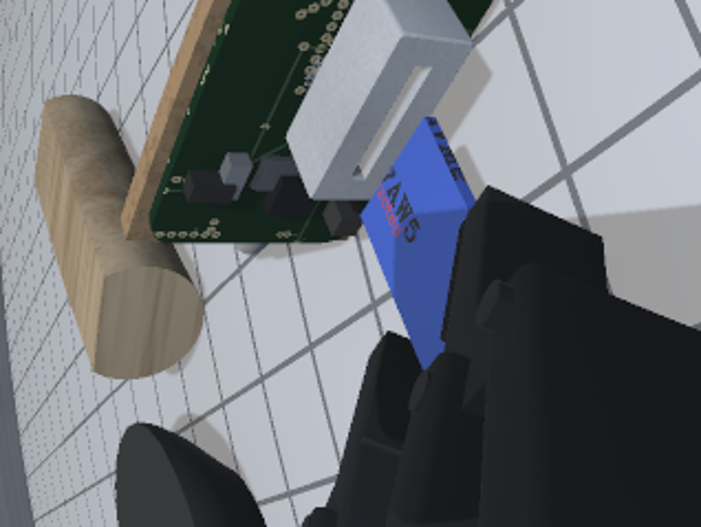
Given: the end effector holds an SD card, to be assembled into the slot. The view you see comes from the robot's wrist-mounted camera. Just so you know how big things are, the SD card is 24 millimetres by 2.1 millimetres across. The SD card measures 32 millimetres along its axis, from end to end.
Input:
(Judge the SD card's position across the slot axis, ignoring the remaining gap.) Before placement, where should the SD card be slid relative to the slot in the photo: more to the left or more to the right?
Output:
It should be slid more to the right.

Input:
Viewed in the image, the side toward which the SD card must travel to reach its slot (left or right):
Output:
Right

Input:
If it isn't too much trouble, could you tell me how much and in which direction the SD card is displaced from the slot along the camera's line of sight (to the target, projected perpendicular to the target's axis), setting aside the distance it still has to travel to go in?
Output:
4 mm away from the camera

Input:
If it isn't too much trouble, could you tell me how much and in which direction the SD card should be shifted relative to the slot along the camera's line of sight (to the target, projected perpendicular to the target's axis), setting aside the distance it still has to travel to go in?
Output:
4 mm toward the camera

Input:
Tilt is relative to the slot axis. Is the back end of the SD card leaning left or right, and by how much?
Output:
Left, 3°

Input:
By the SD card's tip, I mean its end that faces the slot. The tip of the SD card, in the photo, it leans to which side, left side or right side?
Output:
right
